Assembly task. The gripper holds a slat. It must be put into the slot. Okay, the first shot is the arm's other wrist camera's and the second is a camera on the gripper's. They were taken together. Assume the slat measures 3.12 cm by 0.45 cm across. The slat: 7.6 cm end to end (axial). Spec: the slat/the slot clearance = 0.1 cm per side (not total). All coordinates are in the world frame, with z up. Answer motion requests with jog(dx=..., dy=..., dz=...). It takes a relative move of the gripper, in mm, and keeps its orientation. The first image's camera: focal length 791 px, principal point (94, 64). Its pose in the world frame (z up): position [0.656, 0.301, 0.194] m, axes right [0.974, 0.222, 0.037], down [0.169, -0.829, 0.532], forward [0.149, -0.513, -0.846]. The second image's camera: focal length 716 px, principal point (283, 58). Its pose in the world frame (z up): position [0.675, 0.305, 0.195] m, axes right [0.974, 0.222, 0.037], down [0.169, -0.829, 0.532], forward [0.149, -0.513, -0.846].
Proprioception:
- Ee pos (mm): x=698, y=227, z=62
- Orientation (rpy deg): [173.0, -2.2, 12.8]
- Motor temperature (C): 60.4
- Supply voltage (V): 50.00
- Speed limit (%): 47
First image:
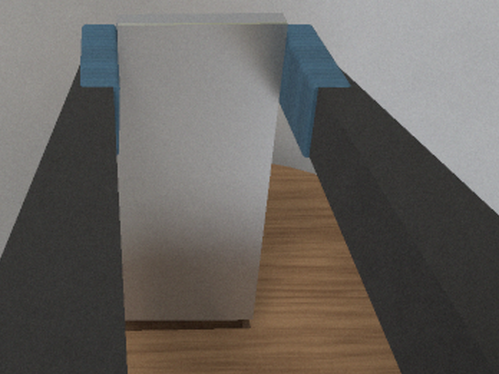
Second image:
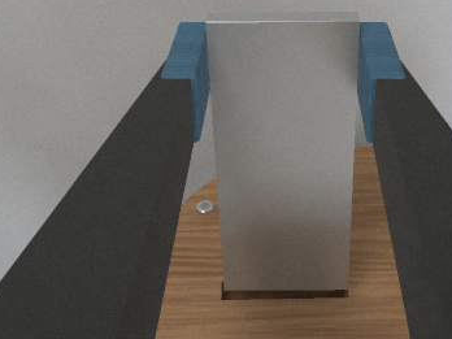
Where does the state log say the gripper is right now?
x=698, y=227, z=62

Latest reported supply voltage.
50.00 V
